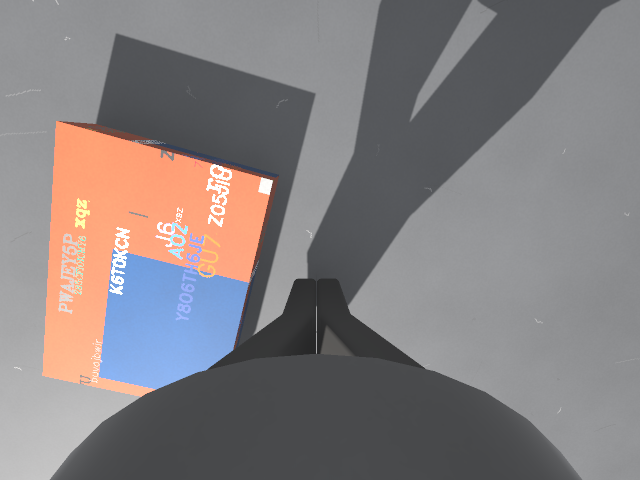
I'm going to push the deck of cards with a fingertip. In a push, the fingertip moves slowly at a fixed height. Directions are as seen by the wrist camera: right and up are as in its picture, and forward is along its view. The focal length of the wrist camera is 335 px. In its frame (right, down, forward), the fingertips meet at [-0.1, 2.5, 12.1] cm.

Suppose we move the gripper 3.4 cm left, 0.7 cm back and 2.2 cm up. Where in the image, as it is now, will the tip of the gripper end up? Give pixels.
[217, 249]

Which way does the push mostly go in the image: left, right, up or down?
left

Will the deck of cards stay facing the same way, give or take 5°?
No
